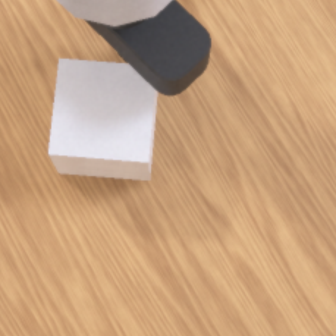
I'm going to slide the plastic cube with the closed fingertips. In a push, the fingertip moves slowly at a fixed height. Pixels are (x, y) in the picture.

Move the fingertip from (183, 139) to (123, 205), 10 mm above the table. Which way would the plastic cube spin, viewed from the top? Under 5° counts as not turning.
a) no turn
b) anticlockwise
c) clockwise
c
